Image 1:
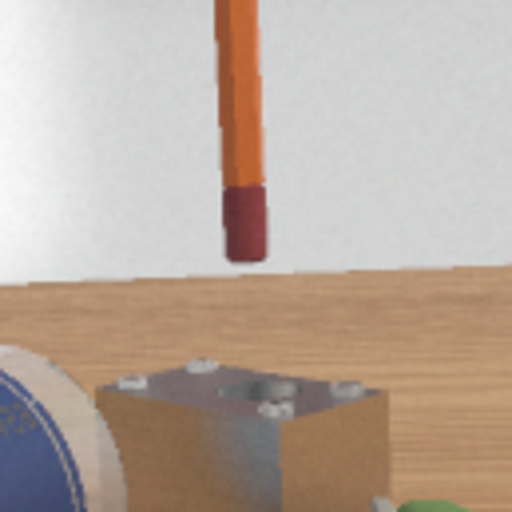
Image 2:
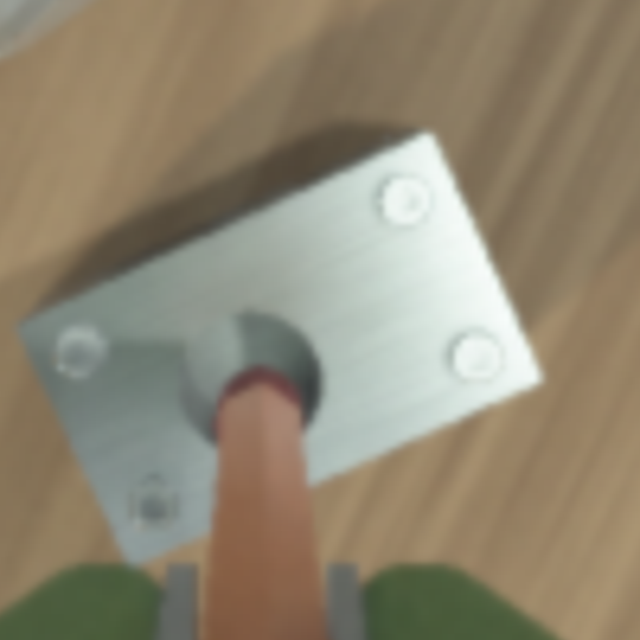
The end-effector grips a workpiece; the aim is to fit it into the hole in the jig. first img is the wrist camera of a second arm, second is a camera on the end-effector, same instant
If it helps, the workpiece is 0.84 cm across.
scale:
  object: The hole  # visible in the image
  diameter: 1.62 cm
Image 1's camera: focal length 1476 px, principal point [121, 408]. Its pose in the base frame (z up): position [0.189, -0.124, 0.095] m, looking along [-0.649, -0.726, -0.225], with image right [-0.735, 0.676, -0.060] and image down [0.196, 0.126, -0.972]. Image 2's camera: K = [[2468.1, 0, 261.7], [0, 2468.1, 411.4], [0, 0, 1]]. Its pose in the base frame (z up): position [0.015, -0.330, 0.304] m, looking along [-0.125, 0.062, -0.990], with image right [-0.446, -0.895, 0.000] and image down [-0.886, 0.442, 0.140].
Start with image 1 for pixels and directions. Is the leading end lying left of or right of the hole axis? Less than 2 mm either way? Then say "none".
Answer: none
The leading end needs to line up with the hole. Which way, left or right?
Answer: Right
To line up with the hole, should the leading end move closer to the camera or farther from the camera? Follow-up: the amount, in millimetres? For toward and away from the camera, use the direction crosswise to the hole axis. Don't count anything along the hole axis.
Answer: Closer, 0.5 mm
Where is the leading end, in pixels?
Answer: [246, 261]
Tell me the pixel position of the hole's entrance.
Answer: [259, 390]
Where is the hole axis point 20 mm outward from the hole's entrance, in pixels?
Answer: [255, 287]
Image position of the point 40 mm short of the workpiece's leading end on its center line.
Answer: [237, 44]
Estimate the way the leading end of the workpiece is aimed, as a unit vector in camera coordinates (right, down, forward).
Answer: [0.06, 0.97, 0.22]
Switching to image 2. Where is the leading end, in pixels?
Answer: [258, 405]
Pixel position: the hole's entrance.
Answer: [250, 384]
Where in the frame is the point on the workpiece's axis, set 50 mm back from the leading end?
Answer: [259, 490]
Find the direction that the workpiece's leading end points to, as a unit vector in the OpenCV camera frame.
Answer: [0.00, -0.14, 0.99]
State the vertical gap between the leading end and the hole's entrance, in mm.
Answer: 25.0 mm
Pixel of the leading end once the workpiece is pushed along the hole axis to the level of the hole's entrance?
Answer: [259, 374]
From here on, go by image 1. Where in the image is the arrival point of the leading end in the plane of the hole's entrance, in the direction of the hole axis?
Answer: [252, 390]
